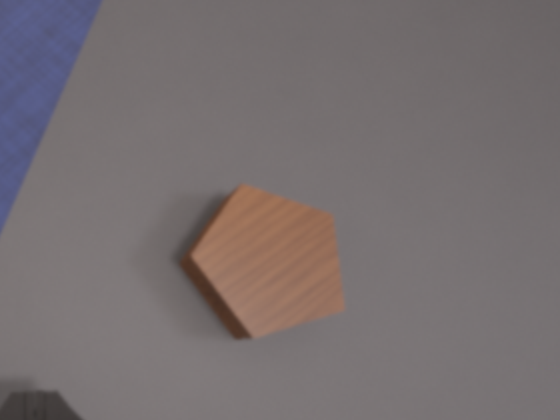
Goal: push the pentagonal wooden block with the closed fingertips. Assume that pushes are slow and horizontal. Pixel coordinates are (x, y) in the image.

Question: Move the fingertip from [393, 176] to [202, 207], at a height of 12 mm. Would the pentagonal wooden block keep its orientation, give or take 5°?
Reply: No
